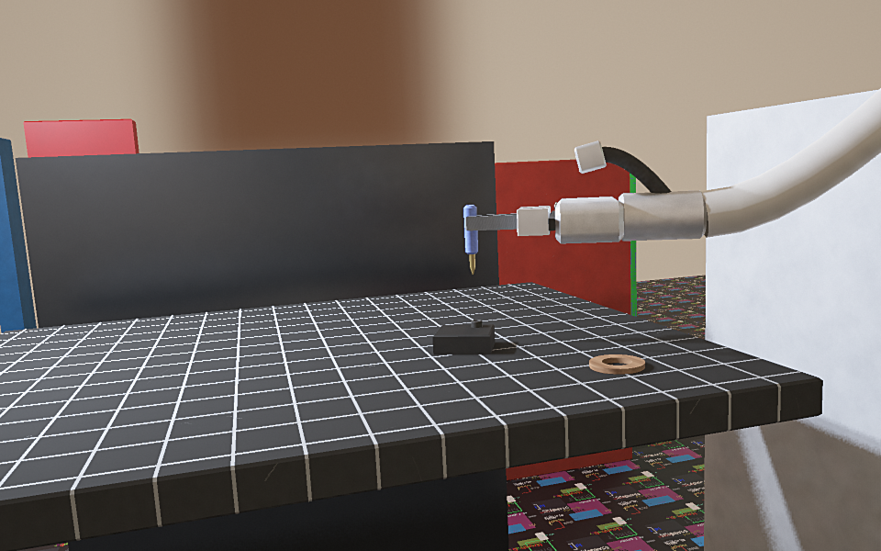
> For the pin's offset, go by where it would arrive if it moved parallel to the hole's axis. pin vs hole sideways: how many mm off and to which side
2 mm, left

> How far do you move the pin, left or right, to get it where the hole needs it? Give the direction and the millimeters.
2 mm right
